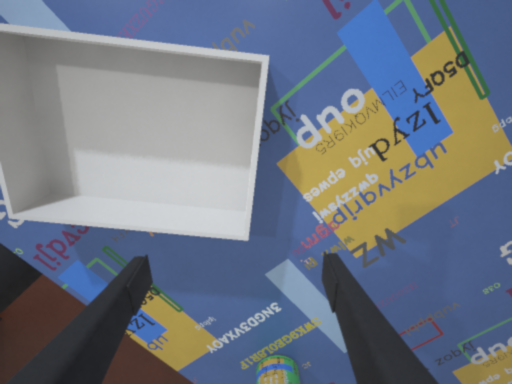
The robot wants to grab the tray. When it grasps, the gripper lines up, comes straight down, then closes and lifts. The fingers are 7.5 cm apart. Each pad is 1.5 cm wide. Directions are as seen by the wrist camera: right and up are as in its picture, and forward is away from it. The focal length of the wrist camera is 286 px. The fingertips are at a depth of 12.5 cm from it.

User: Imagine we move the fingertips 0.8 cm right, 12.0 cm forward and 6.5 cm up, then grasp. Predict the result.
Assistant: It's held firmly, and lifts cleanly.

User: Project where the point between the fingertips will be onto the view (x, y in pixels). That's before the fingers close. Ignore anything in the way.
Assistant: (254, 154)

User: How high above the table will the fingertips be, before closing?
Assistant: 1.8 cm

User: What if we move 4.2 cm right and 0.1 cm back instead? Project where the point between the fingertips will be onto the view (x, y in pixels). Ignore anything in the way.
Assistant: (332, 267)

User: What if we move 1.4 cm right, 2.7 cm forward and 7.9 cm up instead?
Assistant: (265, 104)

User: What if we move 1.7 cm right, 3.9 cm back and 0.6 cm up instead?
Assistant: (283, 279)

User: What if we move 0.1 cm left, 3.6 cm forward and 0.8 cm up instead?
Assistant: (238, 236)

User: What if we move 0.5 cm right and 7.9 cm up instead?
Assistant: (248, 86)

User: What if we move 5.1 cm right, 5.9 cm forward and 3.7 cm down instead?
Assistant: (321, 301)

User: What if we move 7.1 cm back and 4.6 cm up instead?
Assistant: (210, 124)

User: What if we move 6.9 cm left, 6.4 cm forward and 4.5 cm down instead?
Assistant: (138, 308)
